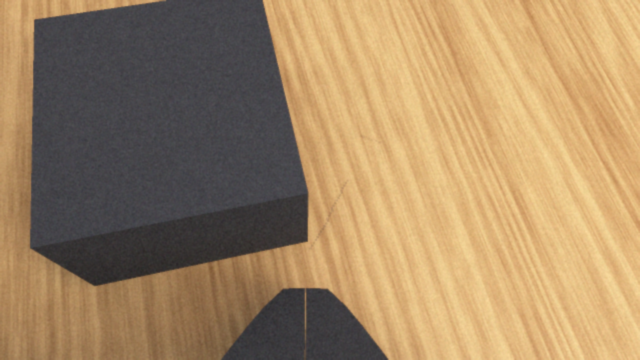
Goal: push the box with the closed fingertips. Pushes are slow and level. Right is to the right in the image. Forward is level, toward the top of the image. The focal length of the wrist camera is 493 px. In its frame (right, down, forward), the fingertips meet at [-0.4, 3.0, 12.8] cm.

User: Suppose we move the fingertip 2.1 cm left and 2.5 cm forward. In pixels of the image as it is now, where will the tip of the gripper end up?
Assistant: [230, 204]

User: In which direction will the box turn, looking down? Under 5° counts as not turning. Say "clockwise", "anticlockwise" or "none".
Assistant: none

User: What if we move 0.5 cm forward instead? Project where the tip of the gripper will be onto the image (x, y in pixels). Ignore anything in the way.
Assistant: [305, 277]

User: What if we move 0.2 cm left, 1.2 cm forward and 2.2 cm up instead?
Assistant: [299, 221]

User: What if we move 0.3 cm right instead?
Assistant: [316, 294]

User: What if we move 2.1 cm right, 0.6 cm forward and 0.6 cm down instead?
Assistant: [381, 277]

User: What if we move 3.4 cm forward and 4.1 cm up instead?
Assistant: [308, 95]

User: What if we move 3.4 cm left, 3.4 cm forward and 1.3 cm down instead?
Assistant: [198, 193]
